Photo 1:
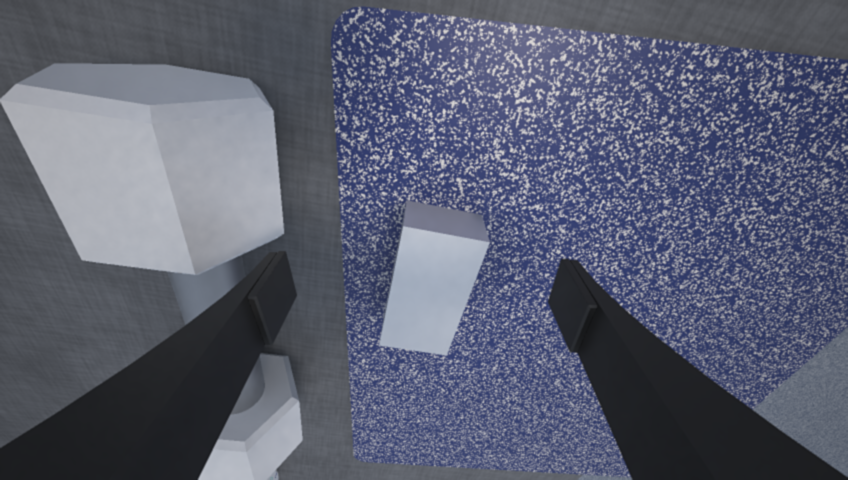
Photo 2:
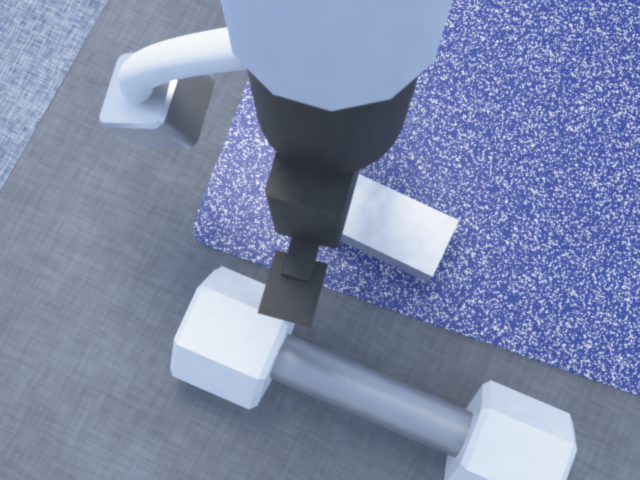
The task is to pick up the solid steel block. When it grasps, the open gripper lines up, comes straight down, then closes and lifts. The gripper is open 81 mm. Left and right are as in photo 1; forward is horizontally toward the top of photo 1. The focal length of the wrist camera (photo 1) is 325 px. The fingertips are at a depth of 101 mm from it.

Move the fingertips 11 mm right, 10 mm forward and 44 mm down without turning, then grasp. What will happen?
It slips out as the fingers close.
